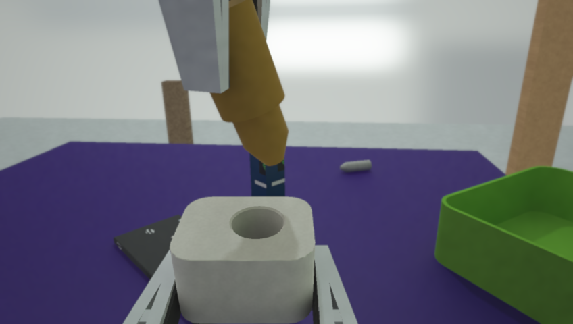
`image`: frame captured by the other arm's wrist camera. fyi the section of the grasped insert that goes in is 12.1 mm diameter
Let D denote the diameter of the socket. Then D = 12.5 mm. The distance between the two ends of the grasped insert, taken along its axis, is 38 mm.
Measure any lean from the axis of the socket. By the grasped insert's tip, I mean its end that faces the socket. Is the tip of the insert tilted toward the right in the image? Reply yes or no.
yes
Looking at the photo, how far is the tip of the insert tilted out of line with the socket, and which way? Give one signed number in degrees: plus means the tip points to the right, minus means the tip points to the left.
18°
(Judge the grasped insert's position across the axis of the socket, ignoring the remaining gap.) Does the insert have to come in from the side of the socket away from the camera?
Yes
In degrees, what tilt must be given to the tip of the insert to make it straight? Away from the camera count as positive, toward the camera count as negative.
-3°
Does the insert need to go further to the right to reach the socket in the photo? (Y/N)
N
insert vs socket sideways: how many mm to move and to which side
4.5 mm, left
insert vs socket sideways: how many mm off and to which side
4.5 mm, right
